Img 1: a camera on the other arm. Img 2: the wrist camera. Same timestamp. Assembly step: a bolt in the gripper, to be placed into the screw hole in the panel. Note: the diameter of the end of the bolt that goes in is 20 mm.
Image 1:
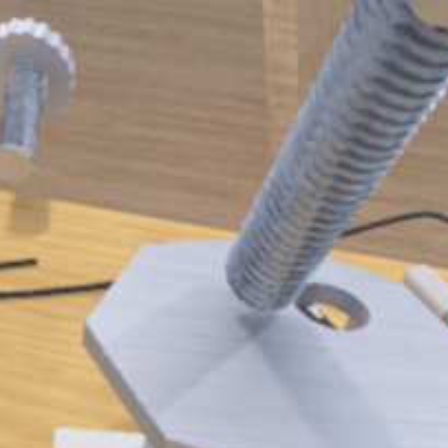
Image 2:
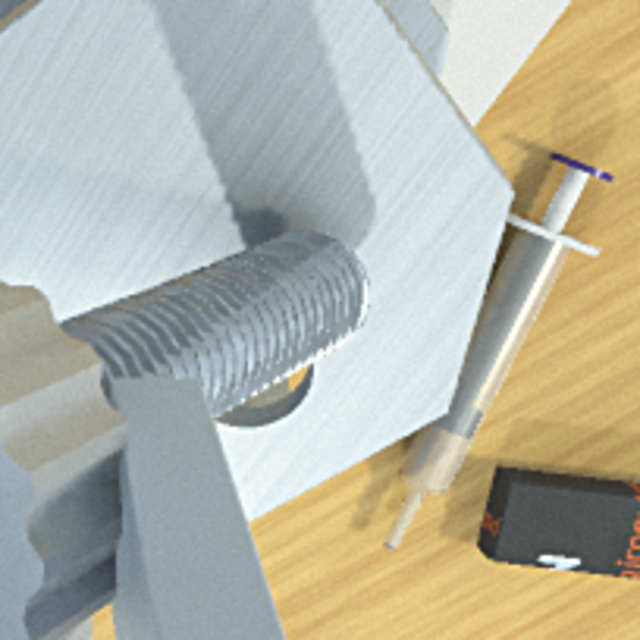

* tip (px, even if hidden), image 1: [262, 276]
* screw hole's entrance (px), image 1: [331, 306]
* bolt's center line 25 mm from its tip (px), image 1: [295, 222]
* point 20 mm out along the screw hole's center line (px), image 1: [354, 237]
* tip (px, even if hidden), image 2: [311, 291]
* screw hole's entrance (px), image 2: [247, 373]
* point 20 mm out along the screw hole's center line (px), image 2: [251, 438]
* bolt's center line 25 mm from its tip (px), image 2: [245, 322]
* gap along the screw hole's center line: 7 mm
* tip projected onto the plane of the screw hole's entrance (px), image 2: [308, 272]
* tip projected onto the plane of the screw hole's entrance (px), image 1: [256, 299]
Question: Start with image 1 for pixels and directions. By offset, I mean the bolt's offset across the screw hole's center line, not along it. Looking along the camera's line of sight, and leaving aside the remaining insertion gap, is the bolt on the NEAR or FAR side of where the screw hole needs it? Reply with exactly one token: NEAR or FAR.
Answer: NEAR
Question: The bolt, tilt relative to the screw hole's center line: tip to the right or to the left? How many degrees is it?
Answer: 10 degrees left
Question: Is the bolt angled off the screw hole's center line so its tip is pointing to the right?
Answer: no
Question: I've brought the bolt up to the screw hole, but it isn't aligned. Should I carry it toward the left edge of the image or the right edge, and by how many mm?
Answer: The right edge, 19 mm
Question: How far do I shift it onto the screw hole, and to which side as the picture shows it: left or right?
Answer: 19 mm to the right
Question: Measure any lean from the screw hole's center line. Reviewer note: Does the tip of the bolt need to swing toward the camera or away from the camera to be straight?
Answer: The tip needs to swing 28° toward the camera.
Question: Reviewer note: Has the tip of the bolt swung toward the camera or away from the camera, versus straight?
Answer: The tip has swung 28° away from the camera.
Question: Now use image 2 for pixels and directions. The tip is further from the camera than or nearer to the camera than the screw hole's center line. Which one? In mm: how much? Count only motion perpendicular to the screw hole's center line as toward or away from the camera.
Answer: 18 mm nearer
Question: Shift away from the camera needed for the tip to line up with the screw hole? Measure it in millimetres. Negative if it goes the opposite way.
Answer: 18
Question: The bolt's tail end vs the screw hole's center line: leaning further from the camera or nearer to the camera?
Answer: nearer
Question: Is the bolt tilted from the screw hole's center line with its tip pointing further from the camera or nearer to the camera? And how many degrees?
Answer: 19 degrees further
